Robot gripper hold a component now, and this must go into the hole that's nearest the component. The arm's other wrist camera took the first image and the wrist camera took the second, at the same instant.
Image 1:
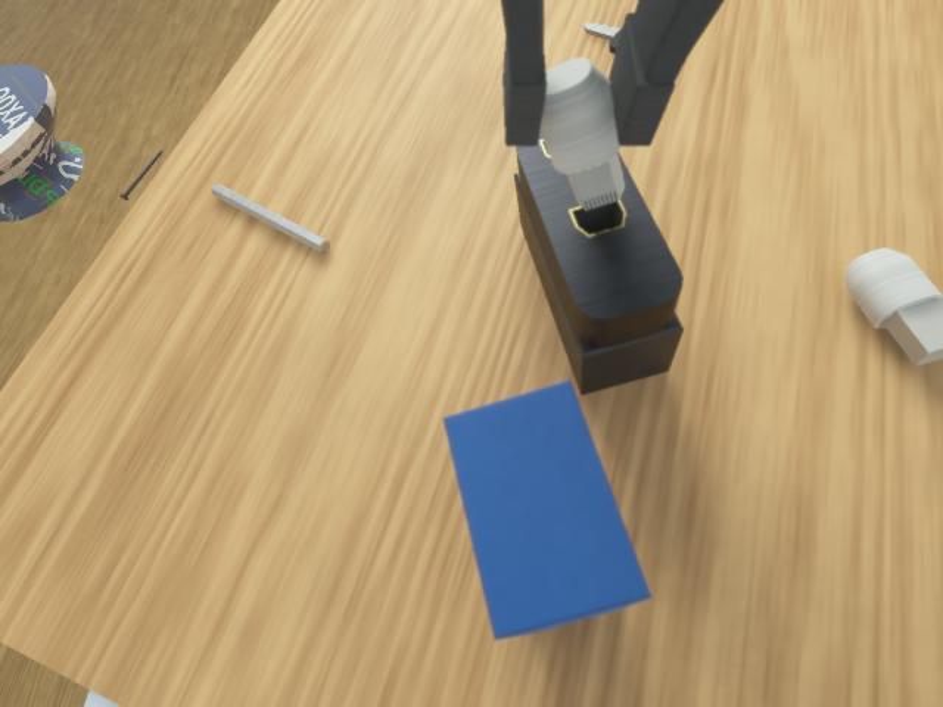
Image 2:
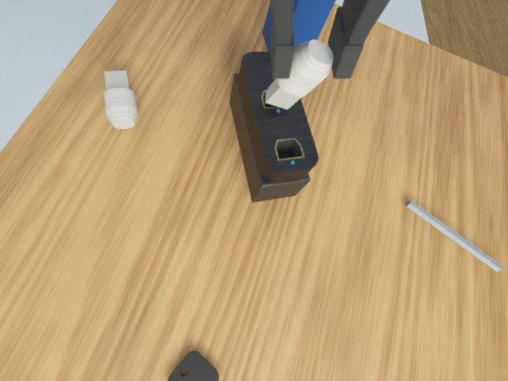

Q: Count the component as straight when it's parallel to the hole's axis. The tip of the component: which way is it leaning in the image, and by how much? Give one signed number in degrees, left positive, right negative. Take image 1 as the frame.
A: -16°

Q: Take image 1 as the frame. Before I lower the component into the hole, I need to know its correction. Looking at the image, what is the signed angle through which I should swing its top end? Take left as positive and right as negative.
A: -16°

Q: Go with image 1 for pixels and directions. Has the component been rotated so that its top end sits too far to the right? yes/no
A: no

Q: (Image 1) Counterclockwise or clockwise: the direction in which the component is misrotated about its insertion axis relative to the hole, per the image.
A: clockwise

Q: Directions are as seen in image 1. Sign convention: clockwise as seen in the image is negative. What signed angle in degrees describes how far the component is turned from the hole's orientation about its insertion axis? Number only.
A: -13

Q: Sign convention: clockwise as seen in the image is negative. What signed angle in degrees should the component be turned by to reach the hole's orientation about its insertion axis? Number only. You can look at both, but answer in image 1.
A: 13

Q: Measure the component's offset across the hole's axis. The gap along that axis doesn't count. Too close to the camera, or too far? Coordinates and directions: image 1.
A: Too far.

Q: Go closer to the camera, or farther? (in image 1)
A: Closer.

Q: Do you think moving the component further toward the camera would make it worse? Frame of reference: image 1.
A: No

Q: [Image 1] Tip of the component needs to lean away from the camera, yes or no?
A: Yes

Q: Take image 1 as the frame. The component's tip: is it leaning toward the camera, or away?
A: toward

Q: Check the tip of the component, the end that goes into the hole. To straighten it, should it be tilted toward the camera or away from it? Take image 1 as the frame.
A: Away from it
